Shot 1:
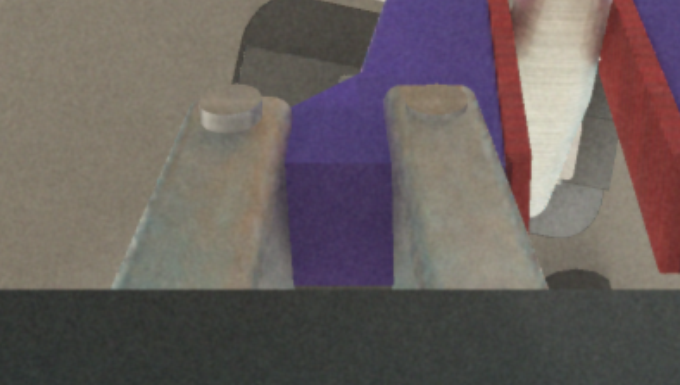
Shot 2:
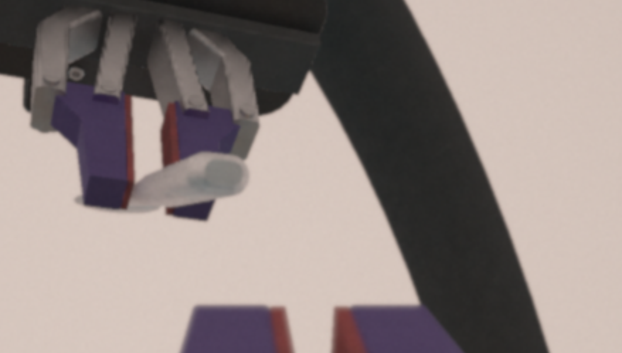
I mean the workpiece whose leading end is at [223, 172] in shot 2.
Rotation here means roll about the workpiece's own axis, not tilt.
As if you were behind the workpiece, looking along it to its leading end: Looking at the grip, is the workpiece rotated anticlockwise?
No
